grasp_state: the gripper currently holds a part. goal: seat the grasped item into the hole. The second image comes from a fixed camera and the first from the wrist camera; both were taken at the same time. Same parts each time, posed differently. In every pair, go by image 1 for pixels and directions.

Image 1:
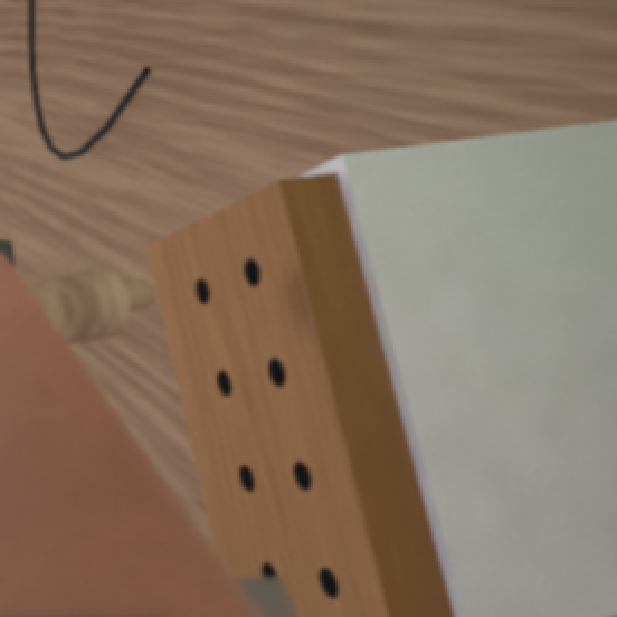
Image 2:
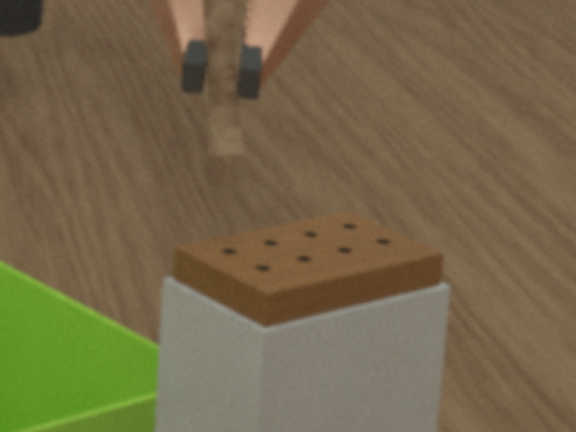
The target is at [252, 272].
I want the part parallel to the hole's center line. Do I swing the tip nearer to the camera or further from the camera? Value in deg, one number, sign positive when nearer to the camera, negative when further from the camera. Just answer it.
15.0

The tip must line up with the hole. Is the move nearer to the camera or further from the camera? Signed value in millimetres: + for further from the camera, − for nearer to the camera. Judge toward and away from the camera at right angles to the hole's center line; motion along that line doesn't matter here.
4
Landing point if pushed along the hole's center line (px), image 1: [268, 273]
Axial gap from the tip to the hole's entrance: 20 mm

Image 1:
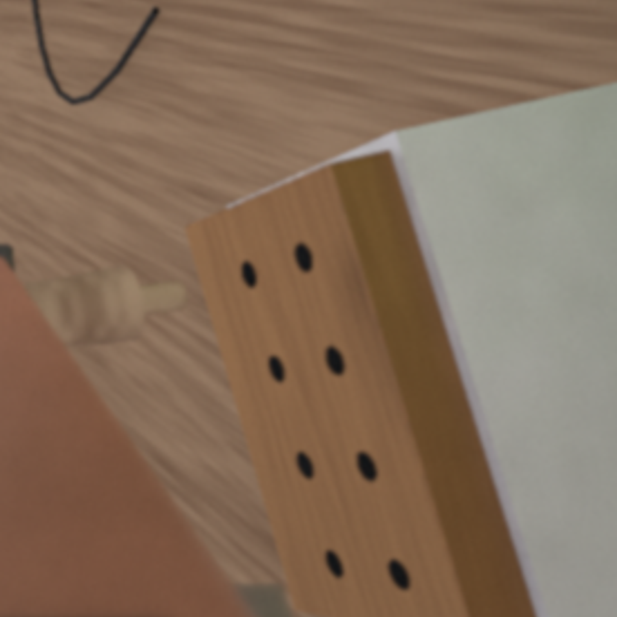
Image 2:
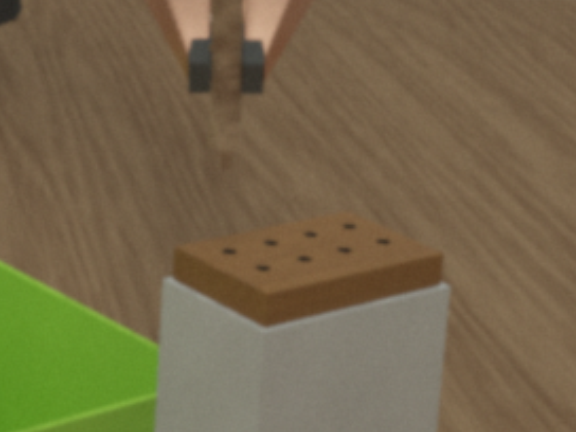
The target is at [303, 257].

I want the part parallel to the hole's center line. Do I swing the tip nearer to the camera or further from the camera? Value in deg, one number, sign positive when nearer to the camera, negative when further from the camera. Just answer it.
-3.2

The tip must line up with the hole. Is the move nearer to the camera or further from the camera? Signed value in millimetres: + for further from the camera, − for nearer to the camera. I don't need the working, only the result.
6
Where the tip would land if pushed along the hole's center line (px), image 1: [328, 256]
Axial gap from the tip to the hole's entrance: 23 mm

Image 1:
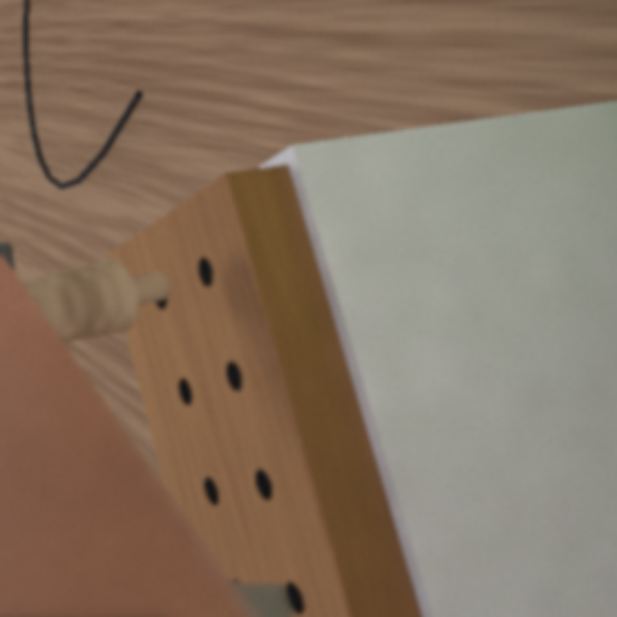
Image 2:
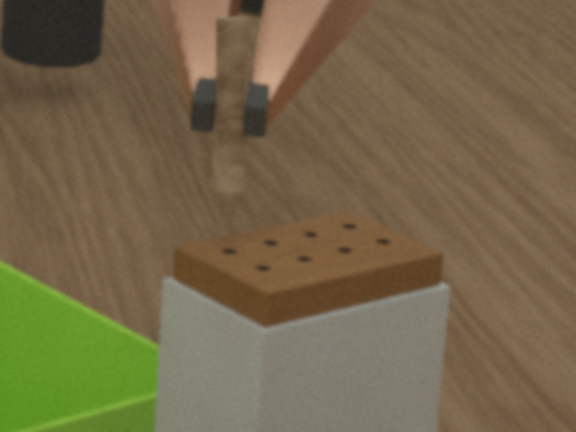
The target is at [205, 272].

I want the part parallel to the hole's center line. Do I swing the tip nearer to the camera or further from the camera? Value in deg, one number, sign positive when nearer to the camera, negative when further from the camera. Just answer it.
7.5

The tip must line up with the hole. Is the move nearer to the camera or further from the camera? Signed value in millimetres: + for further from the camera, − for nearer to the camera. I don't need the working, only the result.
4
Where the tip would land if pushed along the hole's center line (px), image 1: [221, 274]
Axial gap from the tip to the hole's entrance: 9 mm

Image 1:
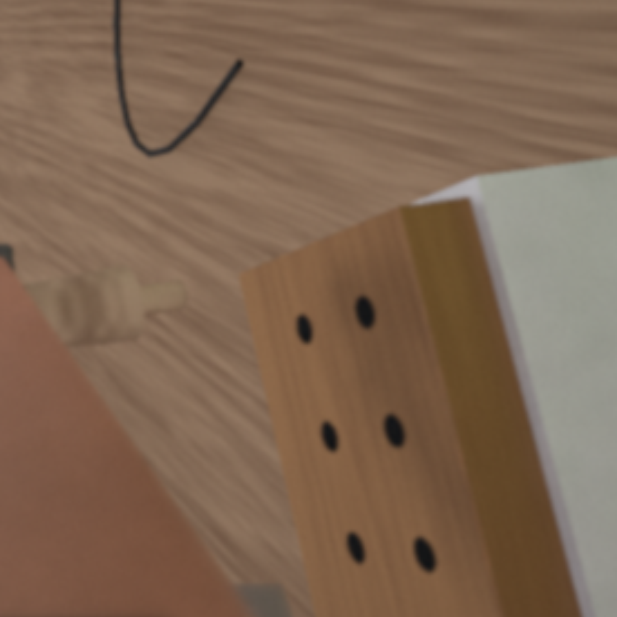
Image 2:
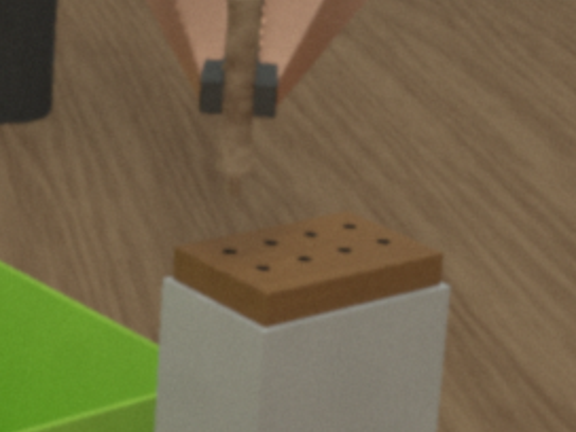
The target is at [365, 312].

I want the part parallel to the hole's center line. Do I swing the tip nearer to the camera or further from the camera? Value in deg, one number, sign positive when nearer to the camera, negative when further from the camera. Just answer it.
0.0

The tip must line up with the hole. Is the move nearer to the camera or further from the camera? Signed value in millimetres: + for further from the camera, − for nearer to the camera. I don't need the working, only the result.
-8
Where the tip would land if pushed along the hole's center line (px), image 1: [320, 273]
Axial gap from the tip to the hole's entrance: 20 mm

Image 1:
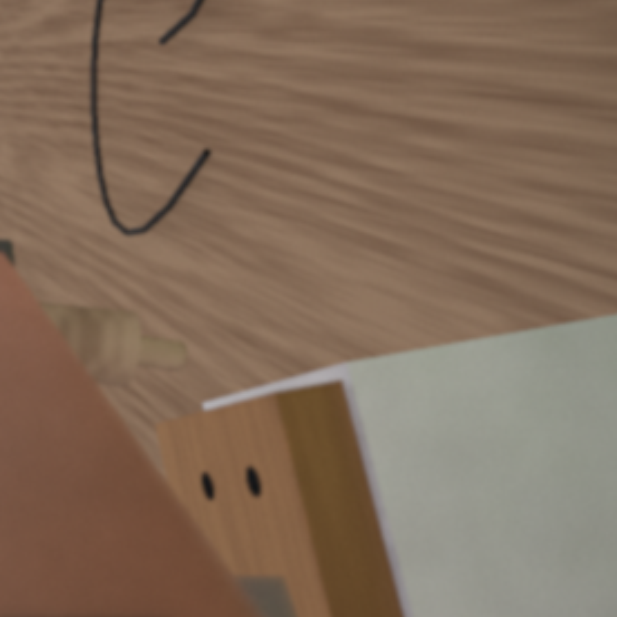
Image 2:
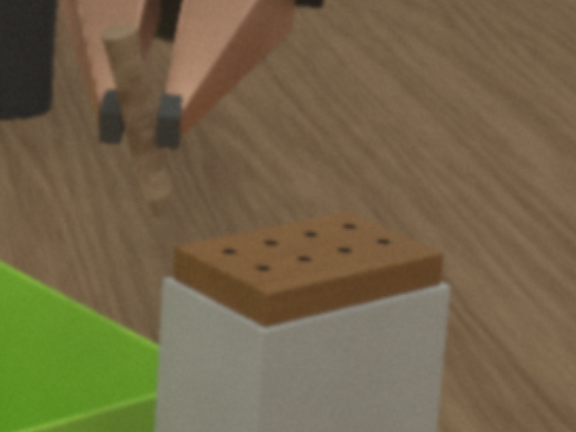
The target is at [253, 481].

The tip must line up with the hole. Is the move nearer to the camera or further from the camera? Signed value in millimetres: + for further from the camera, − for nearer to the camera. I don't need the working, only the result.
10
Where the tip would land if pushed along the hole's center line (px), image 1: [256, 344]
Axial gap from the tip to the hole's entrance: 11 mm
